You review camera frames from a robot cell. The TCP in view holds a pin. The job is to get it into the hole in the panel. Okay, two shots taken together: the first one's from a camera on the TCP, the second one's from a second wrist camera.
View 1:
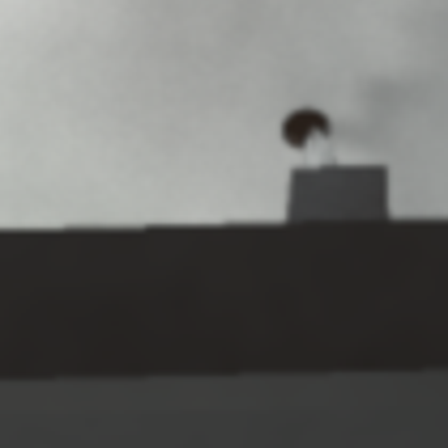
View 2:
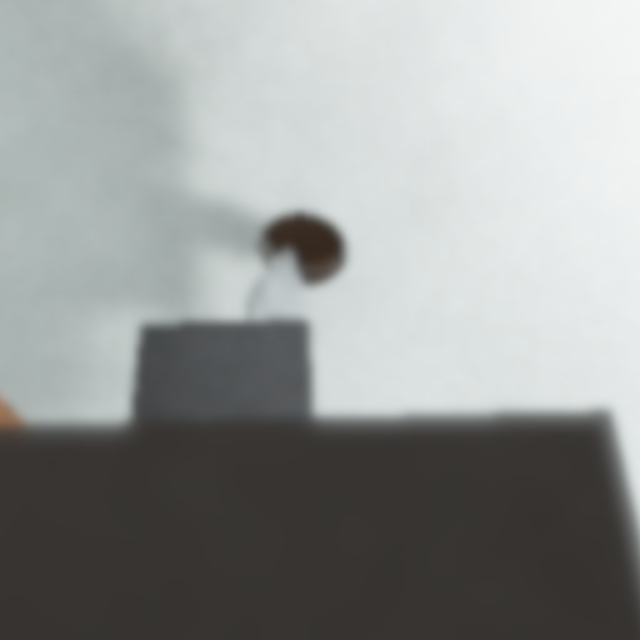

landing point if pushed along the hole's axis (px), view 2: [288, 249]
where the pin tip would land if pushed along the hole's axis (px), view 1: [314, 128]
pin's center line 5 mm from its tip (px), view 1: [318, 149]

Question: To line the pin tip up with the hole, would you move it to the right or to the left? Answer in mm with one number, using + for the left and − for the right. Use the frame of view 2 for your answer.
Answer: -1.1
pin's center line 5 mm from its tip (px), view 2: [279, 288]
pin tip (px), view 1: [314, 128]
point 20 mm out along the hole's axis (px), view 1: [322, 219]
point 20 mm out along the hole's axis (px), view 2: [269, 413]
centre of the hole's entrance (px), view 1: [306, 129]
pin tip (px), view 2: [288, 250]
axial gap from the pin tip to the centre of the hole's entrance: 0.1 mm
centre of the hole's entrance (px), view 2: [303, 249]
